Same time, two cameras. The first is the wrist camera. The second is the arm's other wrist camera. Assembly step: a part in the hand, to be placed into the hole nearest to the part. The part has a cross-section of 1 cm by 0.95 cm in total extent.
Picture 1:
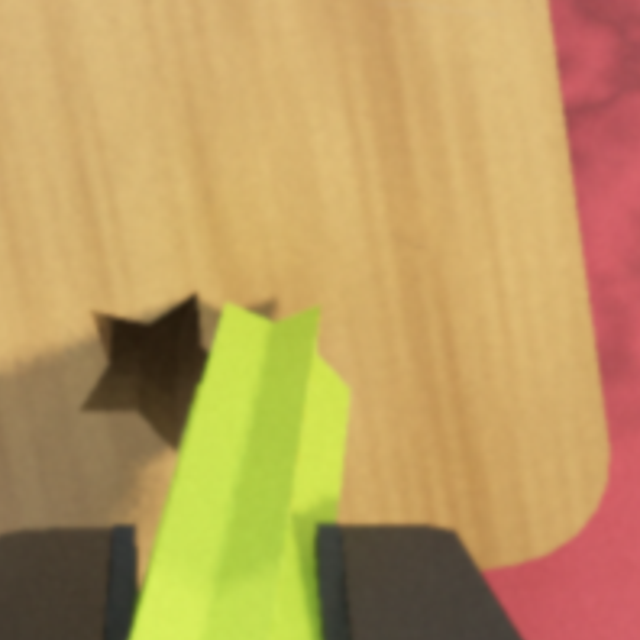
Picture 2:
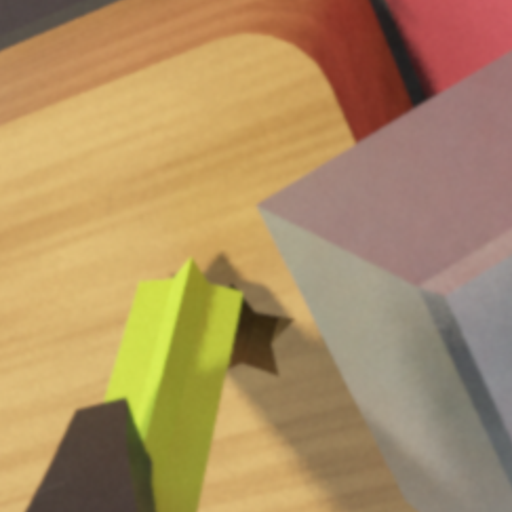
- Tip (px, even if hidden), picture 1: (274, 361)
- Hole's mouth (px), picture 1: (158, 369)
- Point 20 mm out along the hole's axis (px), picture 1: (154, 482)
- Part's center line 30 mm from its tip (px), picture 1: (235, 554)
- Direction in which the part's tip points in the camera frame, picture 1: [0.11, -0.34, 0.93]
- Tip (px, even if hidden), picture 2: (191, 296)
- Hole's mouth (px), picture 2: (238, 335)
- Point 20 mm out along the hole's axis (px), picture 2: (202, 455)
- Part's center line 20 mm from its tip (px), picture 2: (156, 435)
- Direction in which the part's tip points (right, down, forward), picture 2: [0.19, -0.65, 0.74]
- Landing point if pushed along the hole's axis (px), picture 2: (199, 273)
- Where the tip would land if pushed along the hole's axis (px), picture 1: (272, 340)

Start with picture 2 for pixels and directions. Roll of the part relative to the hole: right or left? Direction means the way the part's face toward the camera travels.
Right

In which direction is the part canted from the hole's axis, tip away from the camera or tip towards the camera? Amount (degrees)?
Towards, 4.9 degrees

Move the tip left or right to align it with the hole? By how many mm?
Right, 5.7 mm

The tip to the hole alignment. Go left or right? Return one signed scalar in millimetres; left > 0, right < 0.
-5.7

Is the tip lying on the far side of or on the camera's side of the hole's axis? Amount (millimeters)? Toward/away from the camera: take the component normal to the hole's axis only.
Camera's side, 5.7 mm

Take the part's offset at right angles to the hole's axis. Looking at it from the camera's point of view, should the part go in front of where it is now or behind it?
behind

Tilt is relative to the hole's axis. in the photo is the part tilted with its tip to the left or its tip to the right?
left
